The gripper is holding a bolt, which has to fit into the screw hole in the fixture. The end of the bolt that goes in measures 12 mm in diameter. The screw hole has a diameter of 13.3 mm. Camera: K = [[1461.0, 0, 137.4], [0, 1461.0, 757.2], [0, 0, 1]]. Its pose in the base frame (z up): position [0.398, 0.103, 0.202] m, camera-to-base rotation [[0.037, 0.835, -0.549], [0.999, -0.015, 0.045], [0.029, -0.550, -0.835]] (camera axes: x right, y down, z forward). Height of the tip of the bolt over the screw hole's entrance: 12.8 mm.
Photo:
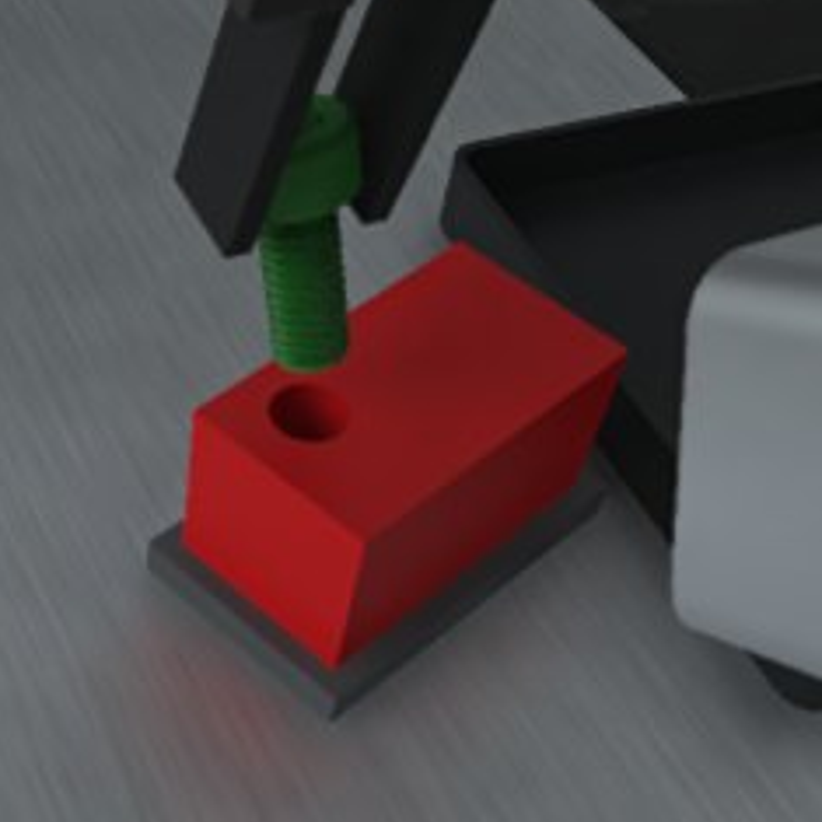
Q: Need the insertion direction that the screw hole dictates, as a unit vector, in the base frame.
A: [0.00, 0.00, -1.00]
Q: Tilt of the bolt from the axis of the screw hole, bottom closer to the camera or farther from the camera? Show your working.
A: If it were straight, the bolt would be seen about 50° from end-on
It's seen about 57° from end-on
Its back end leans 57 - 50 = 7° farther from the camera, so its bottom points closer to the camera
Final answer: closer
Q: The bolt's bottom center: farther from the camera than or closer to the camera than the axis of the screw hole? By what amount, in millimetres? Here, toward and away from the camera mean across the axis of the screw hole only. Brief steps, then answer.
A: Bottom at [312, 351], screw hole at [309, 412]
Gap along the axis ≈ 12.8 mm
Pushed straight in, it lands at [302, 414]
Its miss has a component of 3.1 px closer to the camera
Scale that way ≈ 4.4 px/mm
Offset = 3.1 / 4.4 = 0.7 mm
Final answer: closer, 0.7 mm
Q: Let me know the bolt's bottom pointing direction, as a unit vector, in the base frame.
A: [0.15, 0.21, -0.97]
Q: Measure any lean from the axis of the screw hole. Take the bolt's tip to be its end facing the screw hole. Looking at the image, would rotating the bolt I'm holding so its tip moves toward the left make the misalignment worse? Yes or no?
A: No
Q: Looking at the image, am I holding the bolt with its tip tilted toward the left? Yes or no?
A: No
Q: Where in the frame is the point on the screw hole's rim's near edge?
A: [304, 441]
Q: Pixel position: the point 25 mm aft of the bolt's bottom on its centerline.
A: [294, 197]
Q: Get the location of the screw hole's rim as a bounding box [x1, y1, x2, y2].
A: [268, 383, 351, 442]
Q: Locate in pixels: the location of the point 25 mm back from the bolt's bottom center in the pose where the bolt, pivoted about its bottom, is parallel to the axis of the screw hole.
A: [335, 209]
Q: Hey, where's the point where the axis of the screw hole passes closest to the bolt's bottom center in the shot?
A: [320, 349]
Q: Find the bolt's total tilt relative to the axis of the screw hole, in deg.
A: 15°
